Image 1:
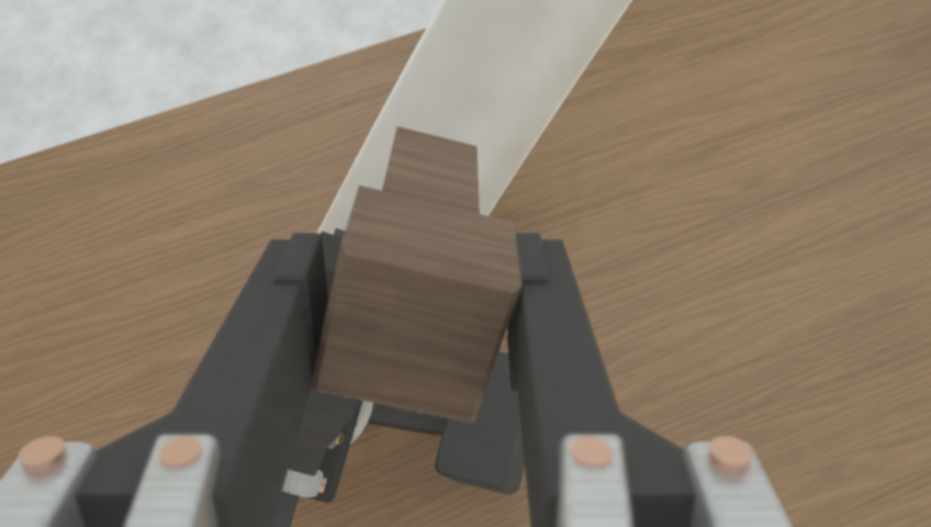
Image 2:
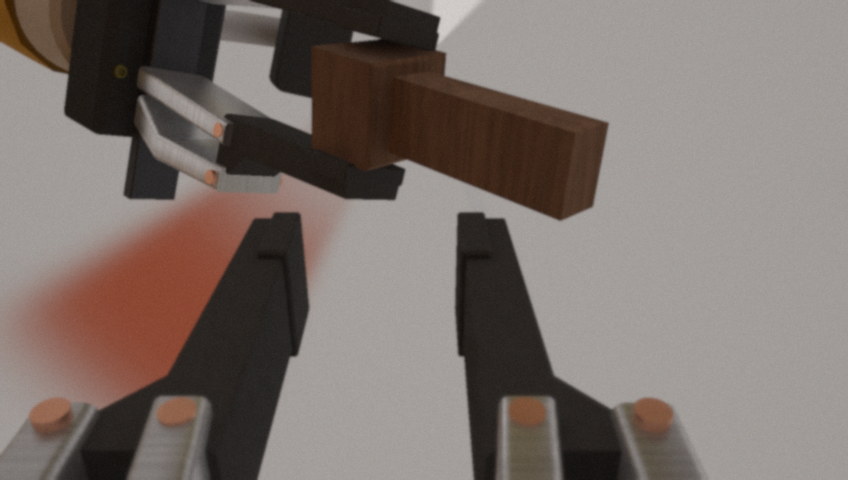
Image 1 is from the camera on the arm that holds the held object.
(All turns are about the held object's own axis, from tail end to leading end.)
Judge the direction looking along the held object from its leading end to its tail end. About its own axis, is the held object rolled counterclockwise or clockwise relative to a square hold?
Counterclockwise
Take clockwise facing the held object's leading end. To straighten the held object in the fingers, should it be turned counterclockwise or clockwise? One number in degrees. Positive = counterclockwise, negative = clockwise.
-15
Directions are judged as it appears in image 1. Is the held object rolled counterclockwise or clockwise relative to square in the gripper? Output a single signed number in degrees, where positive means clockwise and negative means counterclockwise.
15
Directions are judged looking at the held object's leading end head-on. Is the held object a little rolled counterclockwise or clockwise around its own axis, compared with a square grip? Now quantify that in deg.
Counterclockwise, 15°
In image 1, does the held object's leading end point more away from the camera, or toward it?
Away
